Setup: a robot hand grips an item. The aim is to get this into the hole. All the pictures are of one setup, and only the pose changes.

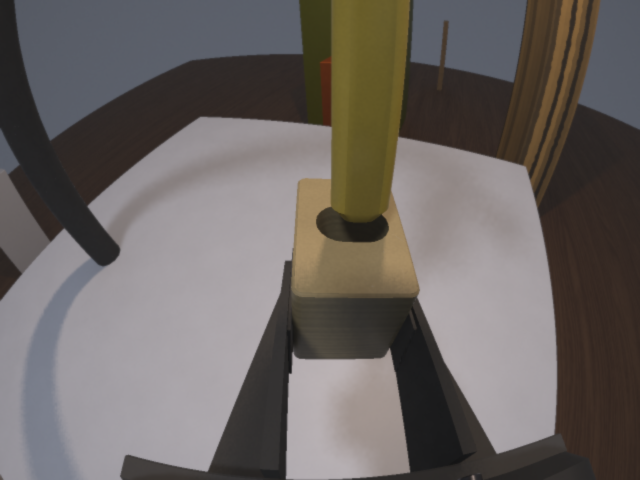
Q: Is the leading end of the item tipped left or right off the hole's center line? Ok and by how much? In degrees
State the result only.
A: Right, 5 deg
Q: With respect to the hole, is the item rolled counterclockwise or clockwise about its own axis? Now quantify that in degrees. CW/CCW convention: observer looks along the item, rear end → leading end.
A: Clockwise, 1 deg
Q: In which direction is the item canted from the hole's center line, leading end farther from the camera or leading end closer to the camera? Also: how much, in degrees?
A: Closer, 3 deg
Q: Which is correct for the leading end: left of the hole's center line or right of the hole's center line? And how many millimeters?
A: Right, 1.3 mm

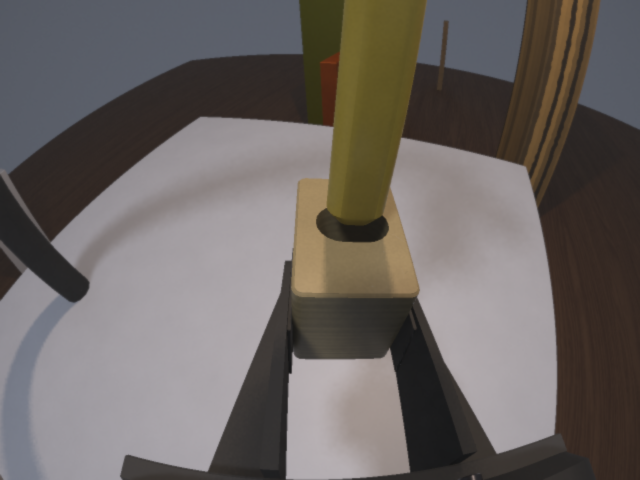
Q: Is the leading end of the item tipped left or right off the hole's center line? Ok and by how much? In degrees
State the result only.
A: 0 deg
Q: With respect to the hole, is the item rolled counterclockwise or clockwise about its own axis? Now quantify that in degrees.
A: 0 deg
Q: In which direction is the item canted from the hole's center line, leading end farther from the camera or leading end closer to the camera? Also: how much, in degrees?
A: 0 deg
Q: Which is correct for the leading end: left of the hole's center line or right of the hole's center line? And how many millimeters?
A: 0.0 mm

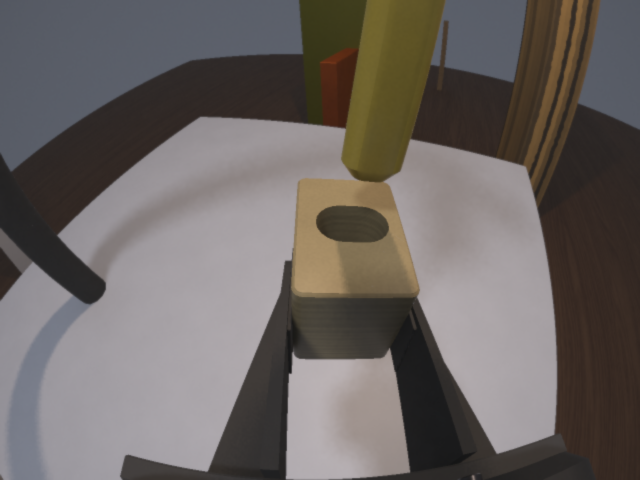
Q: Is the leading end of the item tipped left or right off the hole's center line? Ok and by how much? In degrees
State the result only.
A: Left, 3 deg
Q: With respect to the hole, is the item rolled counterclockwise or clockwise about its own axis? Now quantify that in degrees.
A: Counterclockwise, 1 deg
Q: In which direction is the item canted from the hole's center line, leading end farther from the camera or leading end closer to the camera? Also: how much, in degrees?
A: Closer, 1 deg
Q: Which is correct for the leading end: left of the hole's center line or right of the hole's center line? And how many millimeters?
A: Right, 2.0 mm

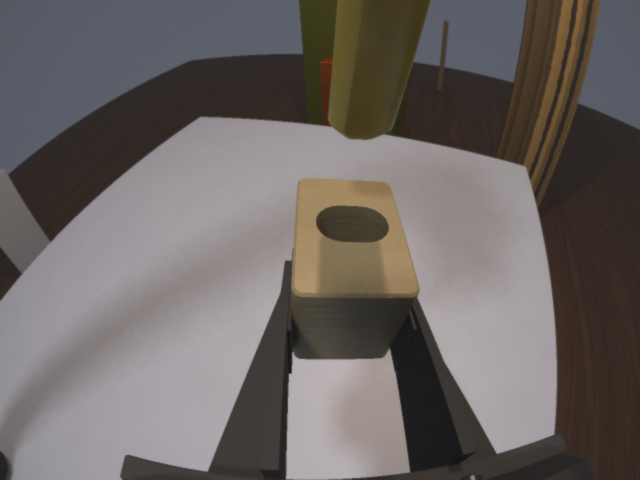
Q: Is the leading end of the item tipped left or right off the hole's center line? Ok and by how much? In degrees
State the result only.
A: Left, 3 deg
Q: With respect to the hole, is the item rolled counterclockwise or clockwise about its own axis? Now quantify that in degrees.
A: Counterclockwise, 2 deg
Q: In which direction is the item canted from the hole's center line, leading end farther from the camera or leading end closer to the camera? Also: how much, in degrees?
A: Farther, 22 deg
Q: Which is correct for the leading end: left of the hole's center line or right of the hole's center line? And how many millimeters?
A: Left, 2.1 mm

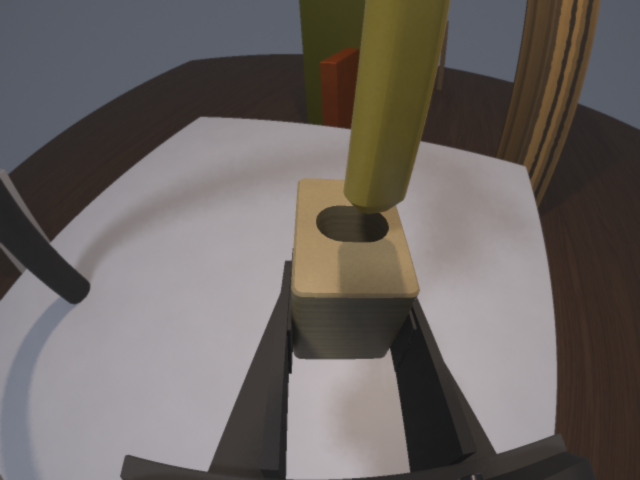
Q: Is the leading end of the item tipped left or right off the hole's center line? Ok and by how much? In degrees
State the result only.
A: 0 deg
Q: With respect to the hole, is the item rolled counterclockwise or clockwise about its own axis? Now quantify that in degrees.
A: Counterclockwise, 15 deg
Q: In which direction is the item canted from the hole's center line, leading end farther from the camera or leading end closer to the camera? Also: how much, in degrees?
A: 0 deg
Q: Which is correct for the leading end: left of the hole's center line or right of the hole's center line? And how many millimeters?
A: Right, 4.2 mm

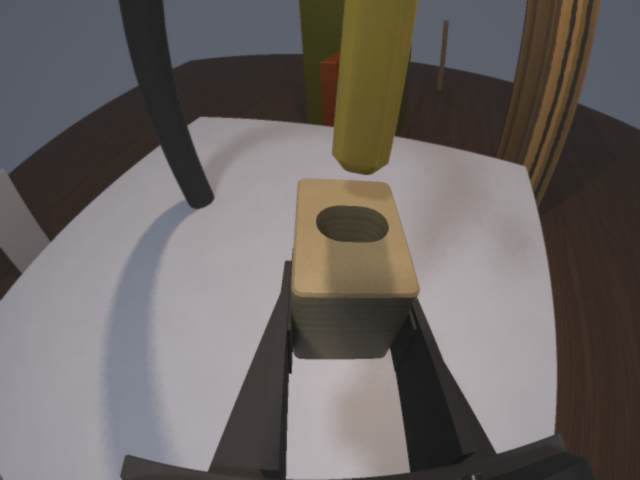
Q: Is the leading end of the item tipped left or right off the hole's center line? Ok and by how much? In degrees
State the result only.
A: 0 deg
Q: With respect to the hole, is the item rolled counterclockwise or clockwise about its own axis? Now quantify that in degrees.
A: Clockwise, 14 deg
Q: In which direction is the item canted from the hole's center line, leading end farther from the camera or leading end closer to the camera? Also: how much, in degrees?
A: 0 deg
